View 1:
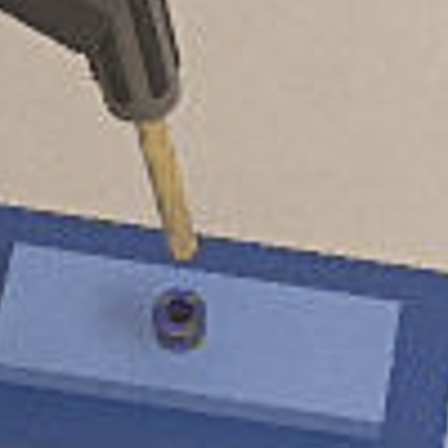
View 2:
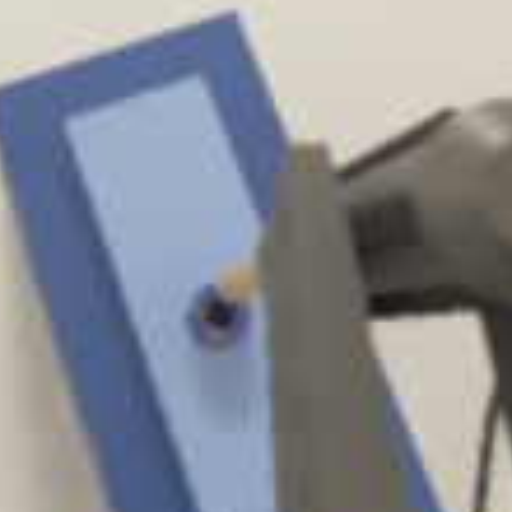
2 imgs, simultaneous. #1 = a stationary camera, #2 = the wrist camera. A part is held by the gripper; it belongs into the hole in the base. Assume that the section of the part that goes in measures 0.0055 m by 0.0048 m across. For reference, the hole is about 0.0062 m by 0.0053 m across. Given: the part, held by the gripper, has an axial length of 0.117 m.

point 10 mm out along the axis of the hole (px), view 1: (178, 286)
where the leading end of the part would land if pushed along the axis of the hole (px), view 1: (185, 309)
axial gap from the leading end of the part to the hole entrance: 24.6 mm
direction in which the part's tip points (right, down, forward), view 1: [0.08, 0.49, 0.87]

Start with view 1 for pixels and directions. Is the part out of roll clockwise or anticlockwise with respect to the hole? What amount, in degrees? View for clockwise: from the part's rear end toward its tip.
Can't tell exactly from this view: probably between 47 degrees clockwise and 14 degrees clockwise. I'd look again from closer, or from another side.

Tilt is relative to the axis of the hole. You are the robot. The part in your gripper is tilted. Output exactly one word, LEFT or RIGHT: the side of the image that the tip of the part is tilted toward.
RIGHT

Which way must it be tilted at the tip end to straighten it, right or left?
left
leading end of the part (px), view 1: (183, 248)
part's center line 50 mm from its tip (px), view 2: (305, 263)
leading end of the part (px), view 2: (232, 285)
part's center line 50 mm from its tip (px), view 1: (145, 104)
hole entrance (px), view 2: (220, 313)
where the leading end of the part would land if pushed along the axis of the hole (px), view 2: (215, 307)
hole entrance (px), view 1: (179, 311)
